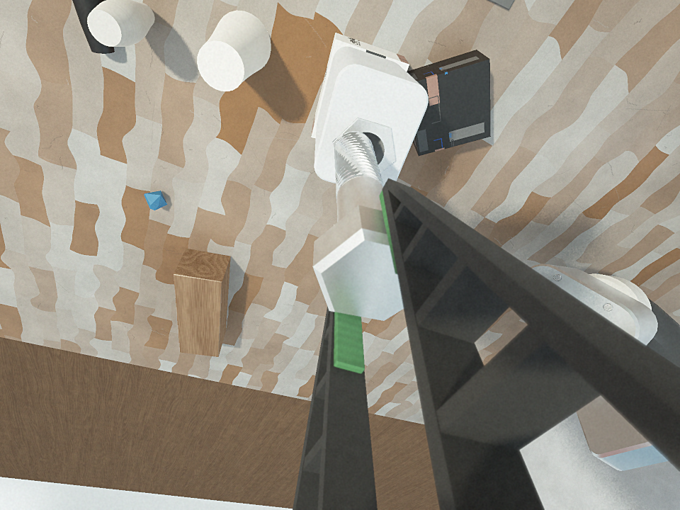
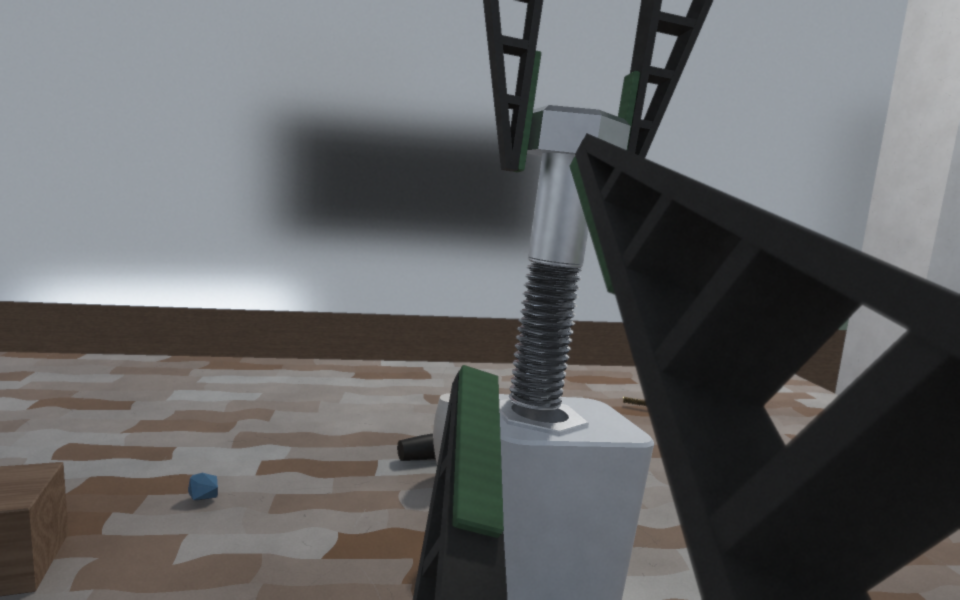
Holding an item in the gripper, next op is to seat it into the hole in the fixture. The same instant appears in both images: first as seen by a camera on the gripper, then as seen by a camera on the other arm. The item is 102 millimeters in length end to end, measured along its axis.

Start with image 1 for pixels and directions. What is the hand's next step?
Shift the item 5 mm right and 3 mm away from the camera. Then slide it straight in.
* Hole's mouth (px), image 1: x=364, y=152
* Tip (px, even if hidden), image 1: x=353, y=149
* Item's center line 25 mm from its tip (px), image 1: x=356, y=170
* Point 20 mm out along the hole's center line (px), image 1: x=368, y=167
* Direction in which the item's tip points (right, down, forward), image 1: [-0.03, -0.61, 0.79]
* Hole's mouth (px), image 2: x=540, y=411
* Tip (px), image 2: x=534, y=402
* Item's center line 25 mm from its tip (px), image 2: x=544, y=335
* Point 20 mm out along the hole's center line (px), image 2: x=549, y=357
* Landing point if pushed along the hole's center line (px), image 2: x=533, y=405
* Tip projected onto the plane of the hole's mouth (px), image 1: x=353, y=148
